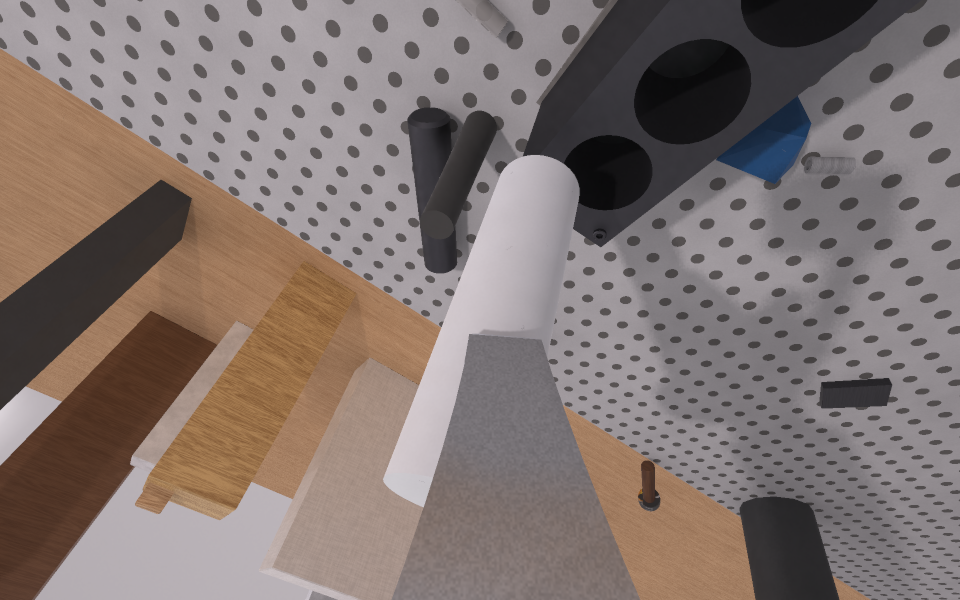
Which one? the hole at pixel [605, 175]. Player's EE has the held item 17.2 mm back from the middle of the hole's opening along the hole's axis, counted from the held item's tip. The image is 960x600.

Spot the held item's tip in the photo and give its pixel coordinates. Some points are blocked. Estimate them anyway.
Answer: (538, 189)
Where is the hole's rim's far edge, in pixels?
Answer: (596, 209)
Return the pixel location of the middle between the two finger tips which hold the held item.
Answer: (494, 369)
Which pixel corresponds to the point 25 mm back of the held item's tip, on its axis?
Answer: (524, 238)
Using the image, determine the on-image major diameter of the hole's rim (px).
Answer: 91
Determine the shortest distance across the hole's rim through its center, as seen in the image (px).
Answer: 75
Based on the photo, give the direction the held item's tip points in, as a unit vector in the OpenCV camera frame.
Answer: [0.26, -0.76, 0.59]
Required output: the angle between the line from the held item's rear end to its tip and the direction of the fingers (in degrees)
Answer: 14.0
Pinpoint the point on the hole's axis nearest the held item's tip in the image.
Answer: (601, 205)
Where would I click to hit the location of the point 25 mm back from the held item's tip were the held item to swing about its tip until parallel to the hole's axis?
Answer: (524, 238)
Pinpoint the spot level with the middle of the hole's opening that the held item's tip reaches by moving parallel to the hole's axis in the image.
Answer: (546, 161)
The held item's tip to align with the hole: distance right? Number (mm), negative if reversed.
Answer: 22
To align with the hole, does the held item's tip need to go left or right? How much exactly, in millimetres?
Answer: 22 mm right
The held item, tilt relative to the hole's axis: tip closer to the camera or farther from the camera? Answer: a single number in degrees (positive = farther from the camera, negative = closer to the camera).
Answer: 0.0
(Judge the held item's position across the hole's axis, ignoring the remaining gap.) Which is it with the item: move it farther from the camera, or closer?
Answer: Move it farther from the camera, 2 mm.
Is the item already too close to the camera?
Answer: Yes
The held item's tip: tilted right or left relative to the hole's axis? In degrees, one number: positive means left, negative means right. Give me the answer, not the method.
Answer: 0.0
